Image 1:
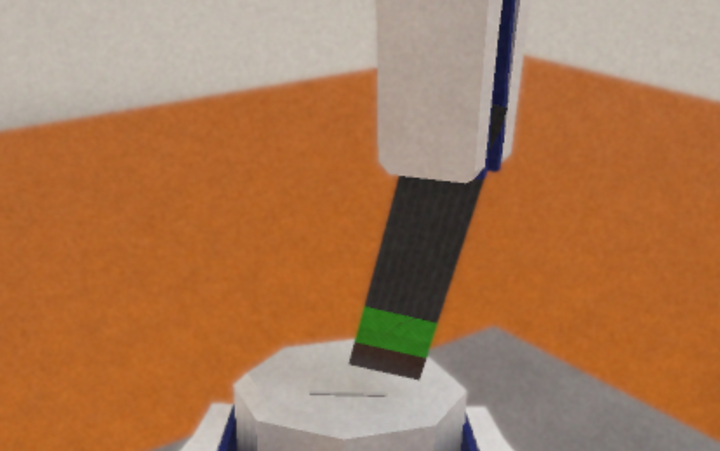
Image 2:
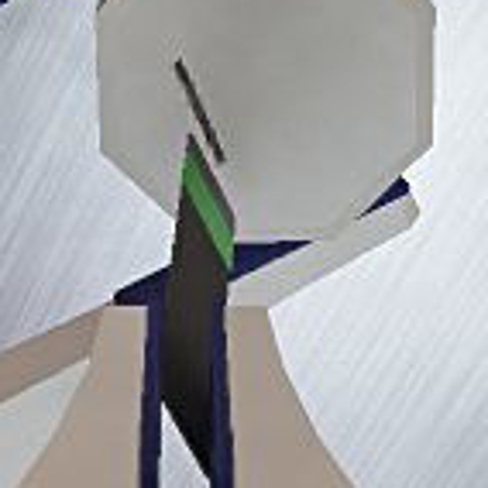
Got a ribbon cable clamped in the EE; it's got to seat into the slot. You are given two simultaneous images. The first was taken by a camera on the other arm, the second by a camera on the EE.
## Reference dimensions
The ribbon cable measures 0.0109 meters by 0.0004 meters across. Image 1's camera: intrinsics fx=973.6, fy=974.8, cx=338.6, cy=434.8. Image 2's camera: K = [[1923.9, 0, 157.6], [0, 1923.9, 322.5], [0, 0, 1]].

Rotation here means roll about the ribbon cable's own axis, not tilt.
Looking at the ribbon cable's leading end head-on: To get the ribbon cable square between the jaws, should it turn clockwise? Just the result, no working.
no
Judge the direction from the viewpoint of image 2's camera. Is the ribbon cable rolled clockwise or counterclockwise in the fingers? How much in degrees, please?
counterclockwise, 25.0°
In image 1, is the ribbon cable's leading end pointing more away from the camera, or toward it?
away
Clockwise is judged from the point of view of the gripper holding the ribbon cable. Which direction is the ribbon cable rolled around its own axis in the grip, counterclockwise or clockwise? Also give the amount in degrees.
counterclockwise, 25.0°
